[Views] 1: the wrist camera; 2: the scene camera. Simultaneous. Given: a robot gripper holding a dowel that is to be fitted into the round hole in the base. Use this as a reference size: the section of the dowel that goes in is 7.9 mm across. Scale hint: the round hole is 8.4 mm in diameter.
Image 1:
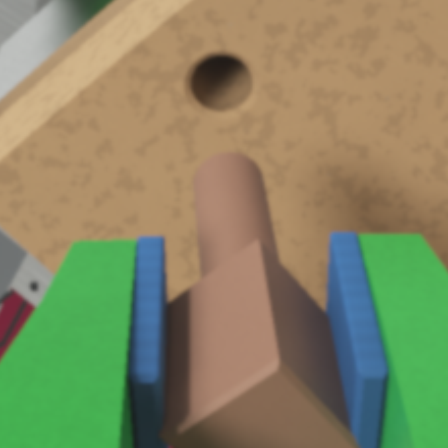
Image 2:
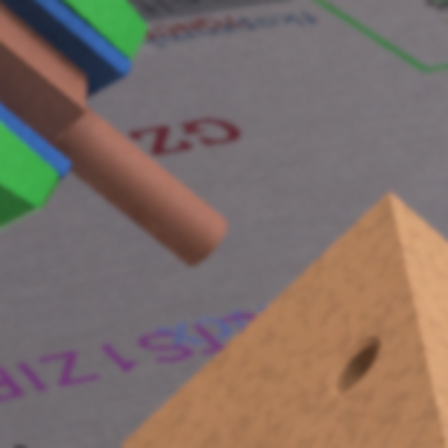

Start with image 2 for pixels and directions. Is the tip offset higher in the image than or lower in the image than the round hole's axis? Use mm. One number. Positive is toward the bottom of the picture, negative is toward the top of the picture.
0

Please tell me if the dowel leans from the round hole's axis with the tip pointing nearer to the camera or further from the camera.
further

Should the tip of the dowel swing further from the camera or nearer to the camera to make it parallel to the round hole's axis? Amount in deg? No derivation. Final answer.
2° nearer
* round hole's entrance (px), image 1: (221, 85)
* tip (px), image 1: (228, 183)
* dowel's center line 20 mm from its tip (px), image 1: (241, 278)
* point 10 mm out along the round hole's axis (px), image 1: (223, 117)
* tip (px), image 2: (206, 242)
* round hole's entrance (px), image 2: (354, 365)
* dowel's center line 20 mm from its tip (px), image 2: (93, 151)
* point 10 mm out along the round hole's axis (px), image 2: (301, 321)
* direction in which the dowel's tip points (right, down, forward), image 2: [0.71, 0.58, 0.40]
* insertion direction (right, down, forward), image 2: [0.71, 0.60, 0.36]
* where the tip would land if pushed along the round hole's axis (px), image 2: (354, 365)
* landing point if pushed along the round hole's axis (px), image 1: (222, 85)
